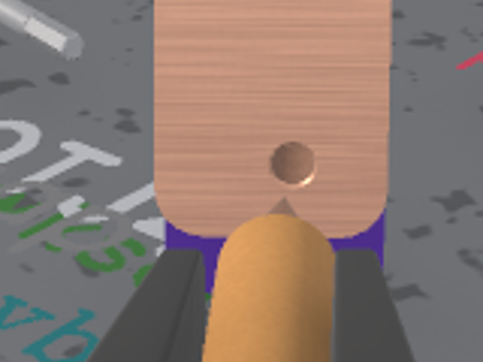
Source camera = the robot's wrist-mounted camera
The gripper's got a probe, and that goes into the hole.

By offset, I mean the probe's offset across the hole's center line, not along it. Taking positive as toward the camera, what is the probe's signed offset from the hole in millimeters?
-1 mm
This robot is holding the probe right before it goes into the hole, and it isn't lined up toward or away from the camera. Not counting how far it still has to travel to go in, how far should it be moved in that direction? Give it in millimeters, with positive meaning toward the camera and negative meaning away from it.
+1 mm
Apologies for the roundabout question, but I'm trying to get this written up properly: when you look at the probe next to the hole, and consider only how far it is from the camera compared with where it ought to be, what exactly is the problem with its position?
It's too far from the camera
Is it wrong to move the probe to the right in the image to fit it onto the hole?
No
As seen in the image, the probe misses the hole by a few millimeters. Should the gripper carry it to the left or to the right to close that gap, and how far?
To the right, 1 mm
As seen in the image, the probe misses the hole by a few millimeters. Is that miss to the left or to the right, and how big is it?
To the left, 1 mm
